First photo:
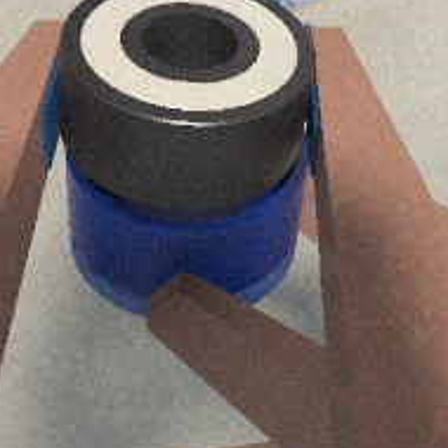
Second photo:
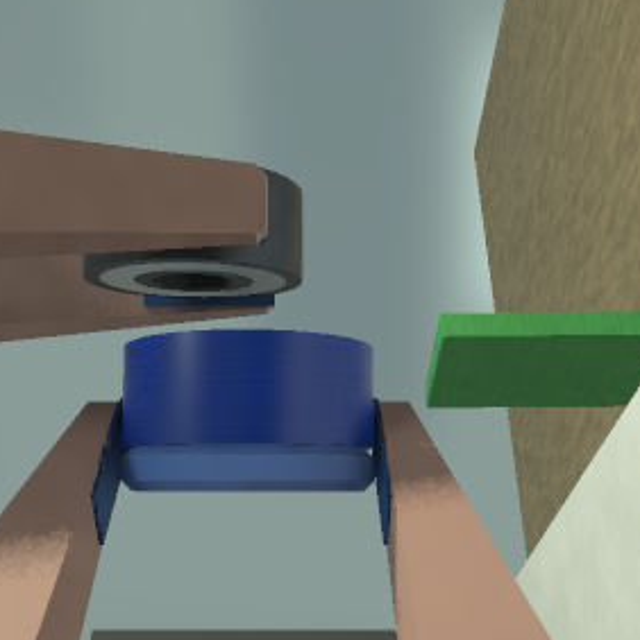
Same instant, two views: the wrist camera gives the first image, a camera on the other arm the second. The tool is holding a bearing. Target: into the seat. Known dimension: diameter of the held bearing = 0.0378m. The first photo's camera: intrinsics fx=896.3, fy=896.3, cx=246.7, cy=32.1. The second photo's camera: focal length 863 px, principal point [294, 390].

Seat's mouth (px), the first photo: [188, 139]
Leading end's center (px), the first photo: [181, 121]
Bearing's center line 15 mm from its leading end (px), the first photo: [190, 44]
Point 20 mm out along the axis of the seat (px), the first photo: [193, 46]
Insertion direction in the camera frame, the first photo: [-0.07, 0.82, 0.57]
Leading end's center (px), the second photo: [194, 281]
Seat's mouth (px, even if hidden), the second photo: [249, 350]
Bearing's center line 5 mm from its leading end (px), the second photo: [194, 253]
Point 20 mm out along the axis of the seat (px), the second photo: [250, 237]
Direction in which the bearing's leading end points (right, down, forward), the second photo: [0.00, 1.00, -0.06]
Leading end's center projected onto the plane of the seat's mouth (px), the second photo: [193, 351]
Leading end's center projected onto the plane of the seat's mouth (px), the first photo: [179, 179]
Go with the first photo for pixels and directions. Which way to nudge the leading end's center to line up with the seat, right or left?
Right
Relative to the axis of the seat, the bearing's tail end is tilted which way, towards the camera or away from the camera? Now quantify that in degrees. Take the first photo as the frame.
0°
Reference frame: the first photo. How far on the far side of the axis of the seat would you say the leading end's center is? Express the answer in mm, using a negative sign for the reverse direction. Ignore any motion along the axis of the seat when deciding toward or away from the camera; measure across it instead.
-9.8
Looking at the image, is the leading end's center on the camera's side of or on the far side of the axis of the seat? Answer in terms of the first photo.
Camera's side
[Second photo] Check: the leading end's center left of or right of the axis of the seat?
Left
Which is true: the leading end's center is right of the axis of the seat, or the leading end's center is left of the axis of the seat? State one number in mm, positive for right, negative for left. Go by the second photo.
-9.7
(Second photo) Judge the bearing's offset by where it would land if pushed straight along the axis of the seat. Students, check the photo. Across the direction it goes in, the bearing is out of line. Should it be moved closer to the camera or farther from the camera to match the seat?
Closer
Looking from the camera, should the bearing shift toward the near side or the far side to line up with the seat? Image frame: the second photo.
Near side
